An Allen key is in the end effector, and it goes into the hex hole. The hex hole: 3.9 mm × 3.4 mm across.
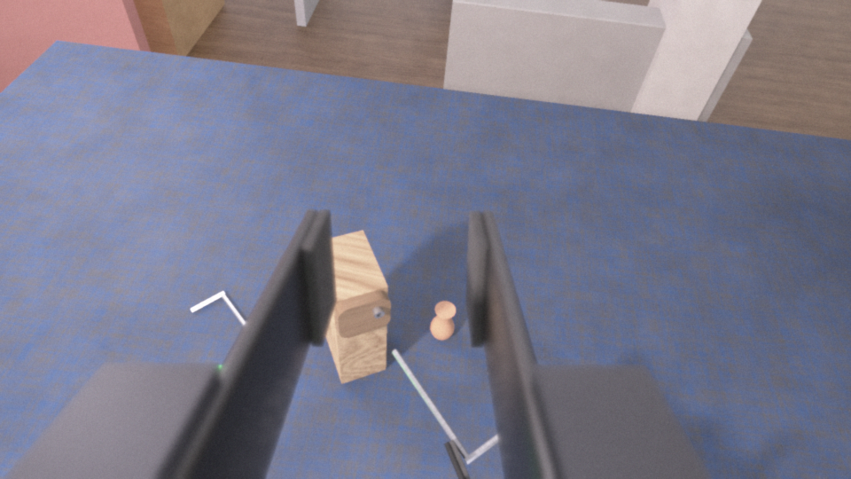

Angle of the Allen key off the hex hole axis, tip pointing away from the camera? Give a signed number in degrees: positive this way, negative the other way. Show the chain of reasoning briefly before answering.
Tip at (394, 350)
50 mm back along its center line: (440, 418)
If it were straight, that would be at (426, 428)
The difference has a component of 1.6 px nearer to the camera
At about 0.63 px/mm, that's 1.6 / 0.63 = 2.5 mm
Its tail end leans asin(2.5 / 50) = 3° that way, so its tip points further from the camera
=> 3
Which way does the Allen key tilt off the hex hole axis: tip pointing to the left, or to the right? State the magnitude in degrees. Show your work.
Tip at (394, 350)
50 mm back along its center line: (440, 418)
If it were straight, that would be at (426, 428)
The difference has a component of 16.9 px to the right
At about 1.87 px/mm, that's 16.9 / 1.87 = 9.0 mm
Its tail end leans asin(9.0 / 50) = 10° that way, so its tip points to the left
=> left, 10°
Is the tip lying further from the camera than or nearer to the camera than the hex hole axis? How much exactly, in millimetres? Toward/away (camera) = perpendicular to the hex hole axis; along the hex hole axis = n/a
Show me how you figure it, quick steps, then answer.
Tip at (394, 350), hex hole at (379, 315)
Gap along the axis ≈ 26.7 mm
Pushed straight in, it lands at (379, 314)
Its miss has a component of 0.1 px nearer to the camera
Scale that way ≈ 0.83 px/mm
Offset = 0.1 / 0.83 = 0.1 mm
=> nearer, 0.1 mm
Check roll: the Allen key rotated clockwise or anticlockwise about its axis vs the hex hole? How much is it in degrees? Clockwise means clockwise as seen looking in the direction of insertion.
Can't tell exactly from this view: somewhere between 14° clockwise and 62° anticlockwise. I'd look again from closer, or from another side.
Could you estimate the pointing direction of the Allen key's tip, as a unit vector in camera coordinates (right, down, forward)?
[-0.53, -0.61, 0.58]
